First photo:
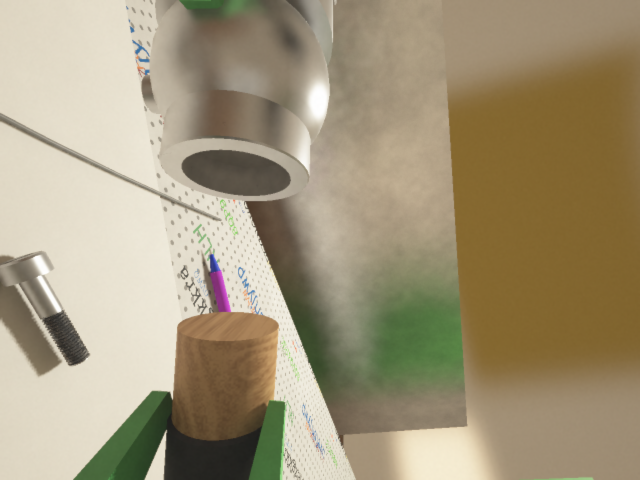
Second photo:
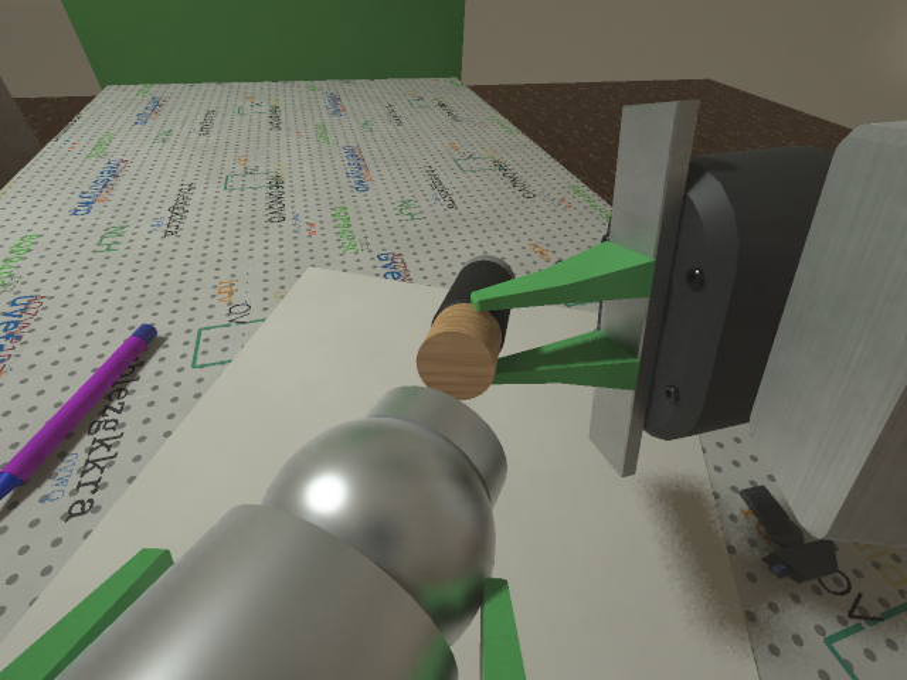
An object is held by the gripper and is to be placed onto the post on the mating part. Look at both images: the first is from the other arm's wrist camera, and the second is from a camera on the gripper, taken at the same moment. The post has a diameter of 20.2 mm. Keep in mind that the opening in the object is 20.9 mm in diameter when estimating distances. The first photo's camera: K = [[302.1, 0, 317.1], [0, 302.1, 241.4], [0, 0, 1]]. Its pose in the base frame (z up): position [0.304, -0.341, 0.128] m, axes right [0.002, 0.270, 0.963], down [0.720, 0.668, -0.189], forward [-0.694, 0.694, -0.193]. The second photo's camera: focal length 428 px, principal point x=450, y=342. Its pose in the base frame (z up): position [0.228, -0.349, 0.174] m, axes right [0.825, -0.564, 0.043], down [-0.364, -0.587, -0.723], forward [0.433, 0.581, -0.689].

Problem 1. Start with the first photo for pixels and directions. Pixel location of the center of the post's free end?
x=230, y=324
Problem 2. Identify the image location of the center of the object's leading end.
x=238, y=176
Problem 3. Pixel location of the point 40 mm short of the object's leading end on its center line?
x=251, y=14
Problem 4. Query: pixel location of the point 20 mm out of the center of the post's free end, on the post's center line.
x=236, y=228
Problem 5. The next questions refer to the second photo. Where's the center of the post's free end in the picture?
x=454, y=367
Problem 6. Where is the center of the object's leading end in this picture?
x=436, y=447
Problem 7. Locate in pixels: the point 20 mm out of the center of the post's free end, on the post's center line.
x=436, y=415
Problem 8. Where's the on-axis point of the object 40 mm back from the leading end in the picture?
x=284, y=676
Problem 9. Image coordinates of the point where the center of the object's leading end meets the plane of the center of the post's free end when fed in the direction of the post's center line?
x=463, y=366
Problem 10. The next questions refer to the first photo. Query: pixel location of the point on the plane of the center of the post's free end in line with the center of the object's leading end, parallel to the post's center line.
x=228, y=327
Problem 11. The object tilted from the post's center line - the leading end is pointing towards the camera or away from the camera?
Towards
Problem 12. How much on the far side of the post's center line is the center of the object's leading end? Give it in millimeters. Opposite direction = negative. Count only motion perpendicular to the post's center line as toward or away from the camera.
-2.3
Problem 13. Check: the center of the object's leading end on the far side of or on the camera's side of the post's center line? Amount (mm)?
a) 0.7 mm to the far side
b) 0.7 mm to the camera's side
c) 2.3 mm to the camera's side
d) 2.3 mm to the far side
c
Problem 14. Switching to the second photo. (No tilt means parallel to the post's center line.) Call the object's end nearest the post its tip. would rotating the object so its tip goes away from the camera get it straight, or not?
yes
